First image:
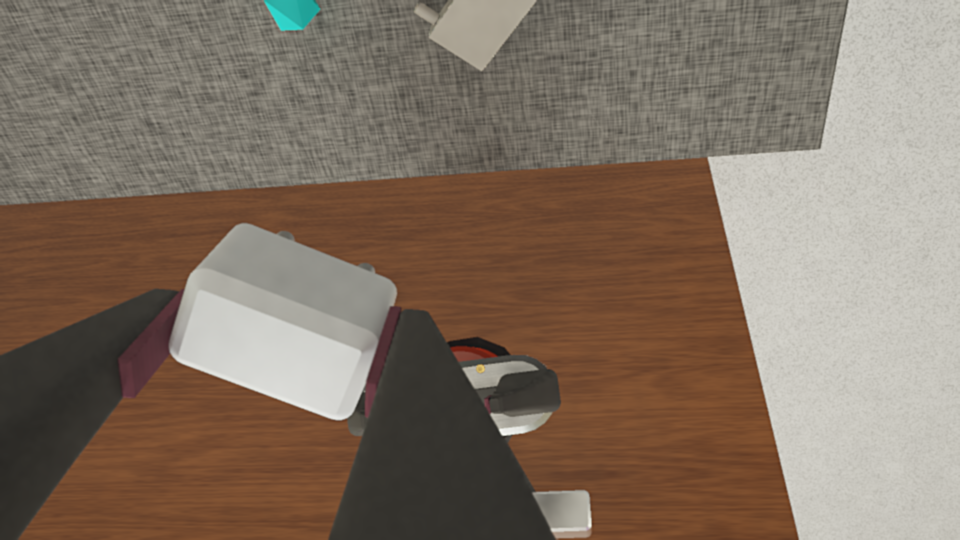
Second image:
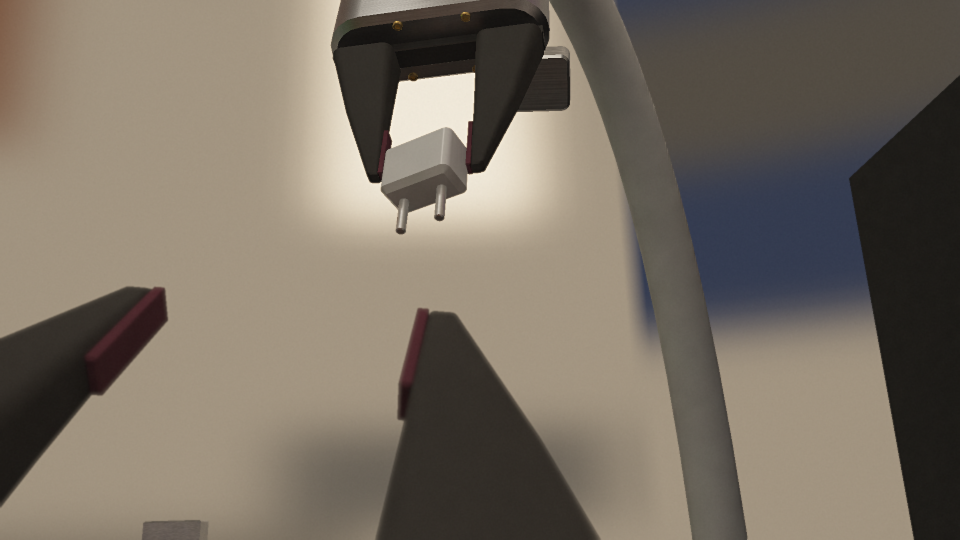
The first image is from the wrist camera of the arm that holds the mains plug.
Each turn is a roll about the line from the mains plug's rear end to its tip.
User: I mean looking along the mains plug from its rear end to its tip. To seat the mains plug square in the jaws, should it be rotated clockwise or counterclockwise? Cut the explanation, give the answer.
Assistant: counterclockwise
